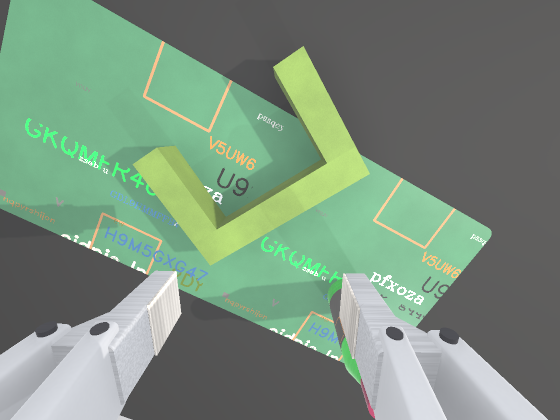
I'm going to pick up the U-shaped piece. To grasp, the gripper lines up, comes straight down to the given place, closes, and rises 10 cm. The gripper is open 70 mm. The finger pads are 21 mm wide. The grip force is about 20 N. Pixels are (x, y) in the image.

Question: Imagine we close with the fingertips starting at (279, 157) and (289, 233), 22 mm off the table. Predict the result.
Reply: It's held firmly, and lifts cleanly.
